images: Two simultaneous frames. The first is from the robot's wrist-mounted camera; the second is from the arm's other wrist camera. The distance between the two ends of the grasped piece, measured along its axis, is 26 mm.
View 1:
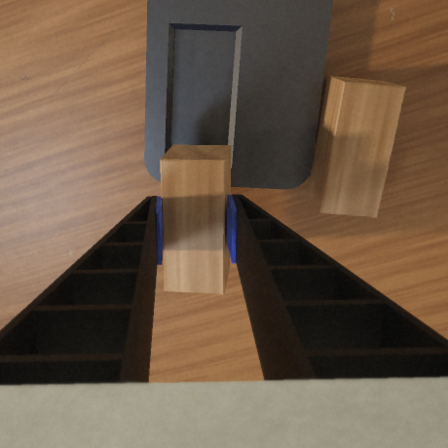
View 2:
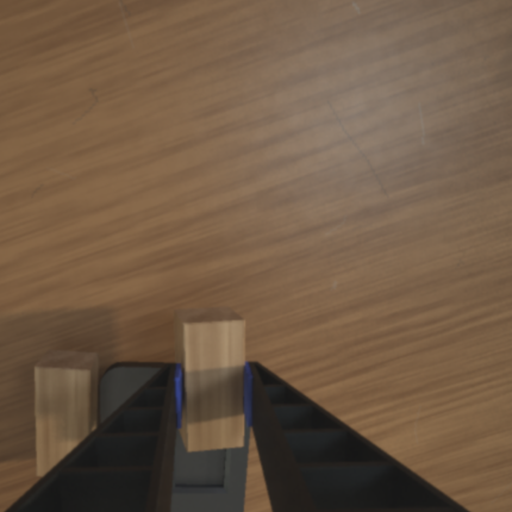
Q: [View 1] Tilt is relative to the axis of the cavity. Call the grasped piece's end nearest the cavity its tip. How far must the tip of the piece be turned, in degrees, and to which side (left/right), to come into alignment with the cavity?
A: 7 degrees, left
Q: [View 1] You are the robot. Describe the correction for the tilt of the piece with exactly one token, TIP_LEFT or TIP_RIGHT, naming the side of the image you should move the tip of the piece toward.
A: TIP_LEFT
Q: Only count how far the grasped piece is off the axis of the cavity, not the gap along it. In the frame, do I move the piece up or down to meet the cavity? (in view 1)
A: up
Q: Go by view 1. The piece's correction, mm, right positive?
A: -1.1 mm
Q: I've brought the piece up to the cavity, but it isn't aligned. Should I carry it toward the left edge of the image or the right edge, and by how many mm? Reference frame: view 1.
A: The left edge, 1.1 mm
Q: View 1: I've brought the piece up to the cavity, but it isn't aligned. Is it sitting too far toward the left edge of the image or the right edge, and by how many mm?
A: The right edge, 1.1 mm
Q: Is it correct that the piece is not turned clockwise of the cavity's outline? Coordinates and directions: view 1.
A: Yes
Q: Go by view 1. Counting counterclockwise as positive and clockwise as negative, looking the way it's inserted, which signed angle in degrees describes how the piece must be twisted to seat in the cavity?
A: -4°
